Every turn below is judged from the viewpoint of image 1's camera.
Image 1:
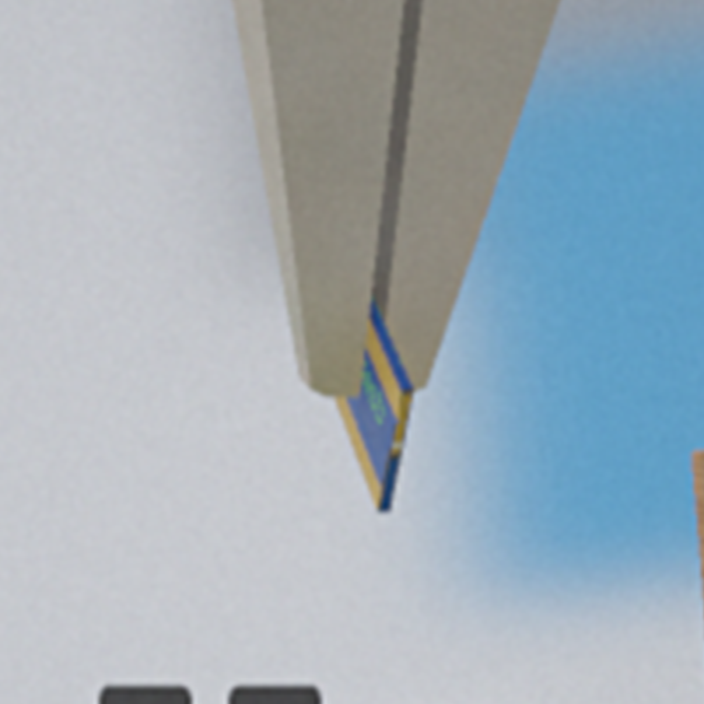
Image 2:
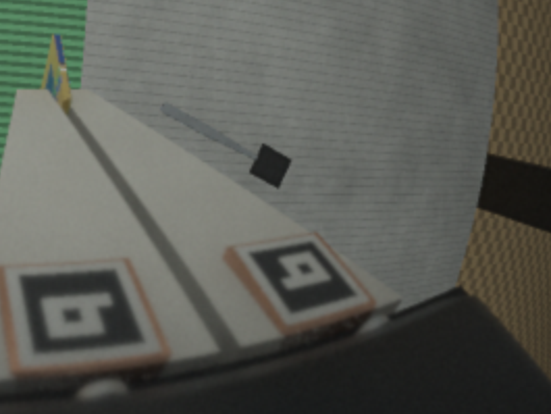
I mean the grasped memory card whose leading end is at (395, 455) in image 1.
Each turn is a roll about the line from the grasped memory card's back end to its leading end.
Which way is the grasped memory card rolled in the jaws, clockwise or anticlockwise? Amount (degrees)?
4° anticlockwise
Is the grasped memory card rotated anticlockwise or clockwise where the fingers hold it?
Anticlockwise
